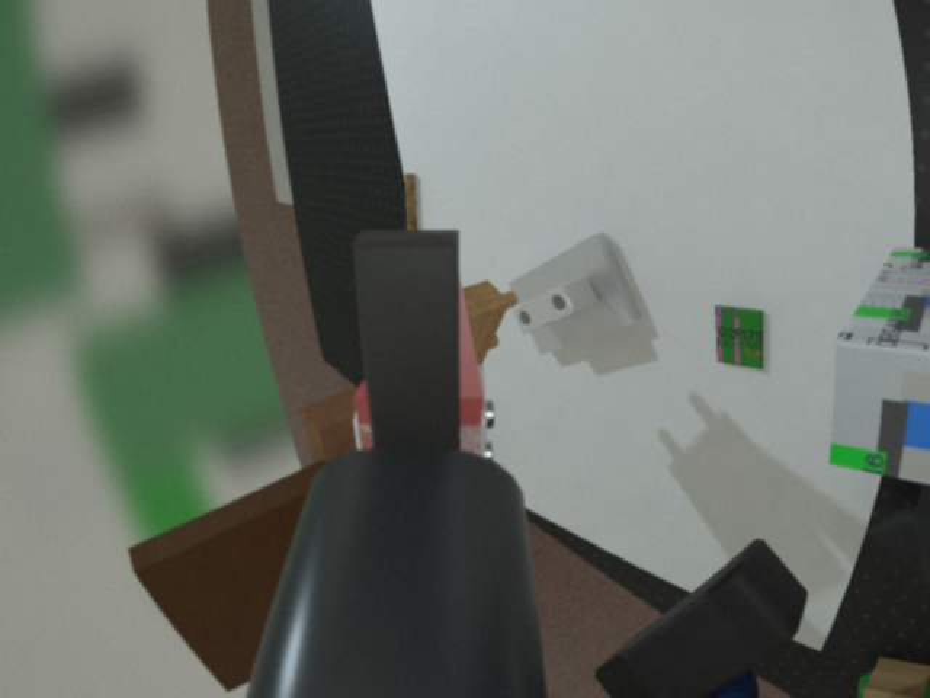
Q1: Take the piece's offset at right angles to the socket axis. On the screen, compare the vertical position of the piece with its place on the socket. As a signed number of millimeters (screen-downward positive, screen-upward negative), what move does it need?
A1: +2.8 mm
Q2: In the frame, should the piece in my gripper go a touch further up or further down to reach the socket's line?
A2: down
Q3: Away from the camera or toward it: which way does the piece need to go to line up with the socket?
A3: away
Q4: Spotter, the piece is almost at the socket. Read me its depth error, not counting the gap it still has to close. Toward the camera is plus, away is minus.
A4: +3.5 mm
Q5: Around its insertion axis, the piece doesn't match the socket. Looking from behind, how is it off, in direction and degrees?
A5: Counter-clockwise by 29°
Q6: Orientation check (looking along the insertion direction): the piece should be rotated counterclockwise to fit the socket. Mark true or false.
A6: False
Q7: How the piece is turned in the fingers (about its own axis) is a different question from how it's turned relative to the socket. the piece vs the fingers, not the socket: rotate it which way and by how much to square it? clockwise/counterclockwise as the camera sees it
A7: counterclockwise, 26°
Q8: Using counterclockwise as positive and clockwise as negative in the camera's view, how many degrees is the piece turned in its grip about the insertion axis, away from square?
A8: -26°
